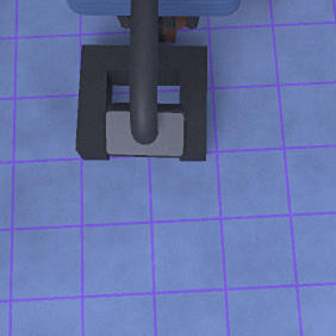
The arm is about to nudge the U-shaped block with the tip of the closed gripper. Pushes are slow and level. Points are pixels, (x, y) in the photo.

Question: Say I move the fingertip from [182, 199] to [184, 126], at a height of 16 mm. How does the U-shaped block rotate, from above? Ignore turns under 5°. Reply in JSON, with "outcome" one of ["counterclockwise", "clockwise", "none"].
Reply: {"outcome": "counterclockwise"}

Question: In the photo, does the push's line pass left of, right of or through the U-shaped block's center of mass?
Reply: Right of it

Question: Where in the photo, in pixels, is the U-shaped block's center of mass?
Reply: [144, 94]
